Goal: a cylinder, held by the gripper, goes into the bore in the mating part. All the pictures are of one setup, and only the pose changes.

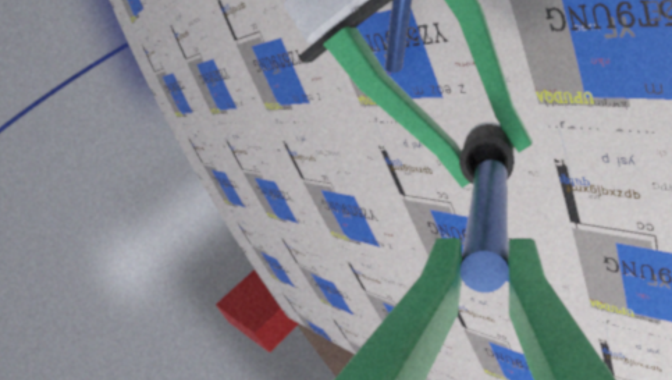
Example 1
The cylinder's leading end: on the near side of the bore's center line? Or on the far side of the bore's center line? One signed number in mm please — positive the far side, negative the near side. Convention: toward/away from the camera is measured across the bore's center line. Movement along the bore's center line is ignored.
-0.5
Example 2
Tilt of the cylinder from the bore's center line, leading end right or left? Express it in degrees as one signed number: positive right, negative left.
-1
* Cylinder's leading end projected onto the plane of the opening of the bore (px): [492, 162]

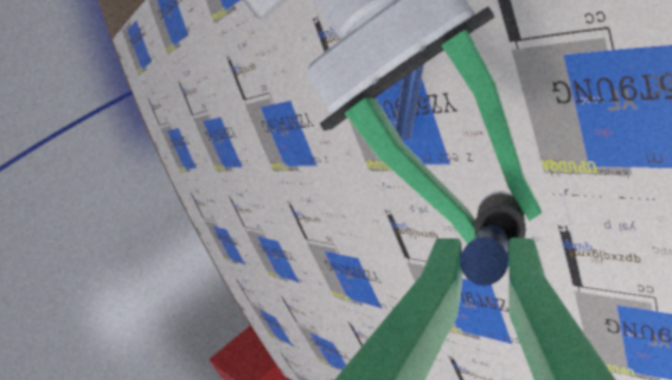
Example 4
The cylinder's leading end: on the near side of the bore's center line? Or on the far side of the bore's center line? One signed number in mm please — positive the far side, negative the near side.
-3.9
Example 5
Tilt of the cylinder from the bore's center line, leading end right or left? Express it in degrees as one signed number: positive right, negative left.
+1
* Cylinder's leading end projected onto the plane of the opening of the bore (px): [493, 223]

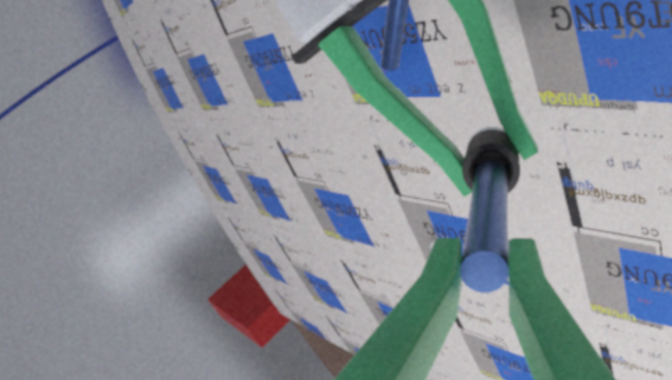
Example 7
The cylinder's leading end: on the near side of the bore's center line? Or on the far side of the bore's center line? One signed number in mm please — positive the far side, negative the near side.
0.0
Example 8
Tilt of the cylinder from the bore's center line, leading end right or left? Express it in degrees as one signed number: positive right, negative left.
0
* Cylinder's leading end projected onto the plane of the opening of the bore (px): [491, 171]

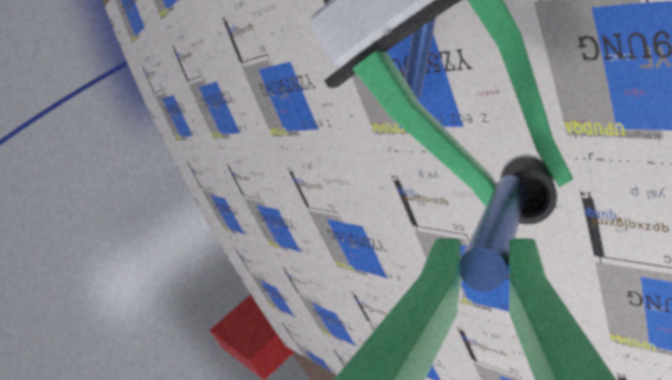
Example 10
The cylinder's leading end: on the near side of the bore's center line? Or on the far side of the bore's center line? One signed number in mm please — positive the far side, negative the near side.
-5.5
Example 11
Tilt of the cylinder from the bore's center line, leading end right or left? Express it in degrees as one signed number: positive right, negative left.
+6
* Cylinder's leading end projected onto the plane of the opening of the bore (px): [510, 188]

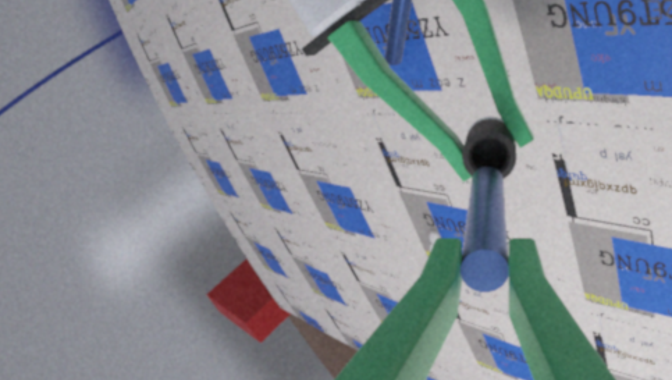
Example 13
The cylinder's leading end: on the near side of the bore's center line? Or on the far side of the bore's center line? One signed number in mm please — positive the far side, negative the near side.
+4.6
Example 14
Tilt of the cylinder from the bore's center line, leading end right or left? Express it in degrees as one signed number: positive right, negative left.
-1
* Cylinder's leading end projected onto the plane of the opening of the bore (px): [488, 165]

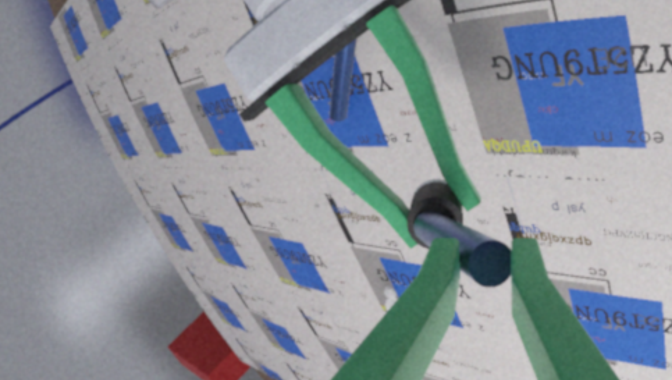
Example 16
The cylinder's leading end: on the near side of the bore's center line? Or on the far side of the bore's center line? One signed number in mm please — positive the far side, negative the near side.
-2.2
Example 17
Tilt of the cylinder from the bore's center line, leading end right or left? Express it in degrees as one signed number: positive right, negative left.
-14
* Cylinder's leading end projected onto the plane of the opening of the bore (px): [430, 219]

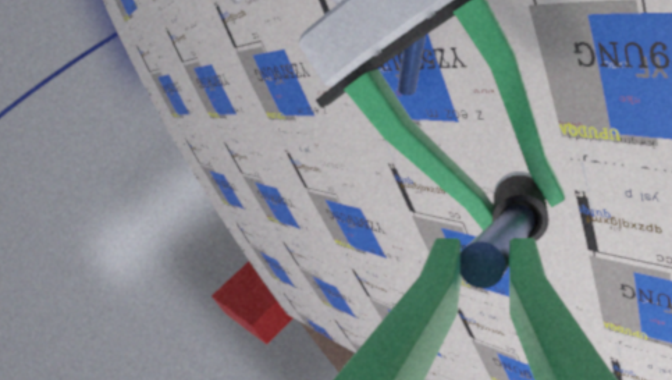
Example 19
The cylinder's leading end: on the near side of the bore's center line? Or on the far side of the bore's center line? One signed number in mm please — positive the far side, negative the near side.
-3.1
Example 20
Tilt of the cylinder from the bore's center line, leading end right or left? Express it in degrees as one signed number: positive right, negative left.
+8
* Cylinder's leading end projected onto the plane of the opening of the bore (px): [518, 215]

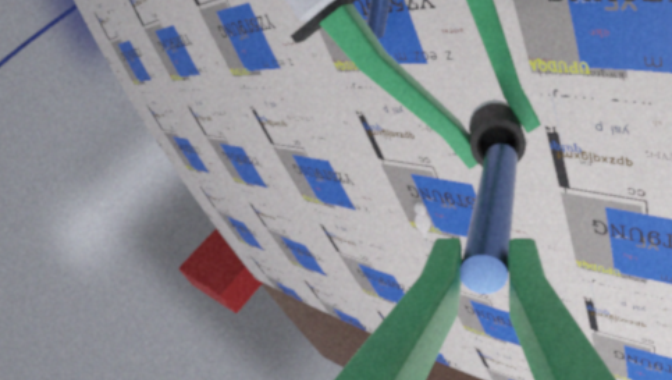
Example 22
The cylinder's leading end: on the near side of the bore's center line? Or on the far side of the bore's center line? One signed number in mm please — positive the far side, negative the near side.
-1.0
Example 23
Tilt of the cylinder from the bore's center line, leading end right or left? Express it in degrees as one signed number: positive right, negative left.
+8
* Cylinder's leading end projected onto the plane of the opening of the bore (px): [498, 143]
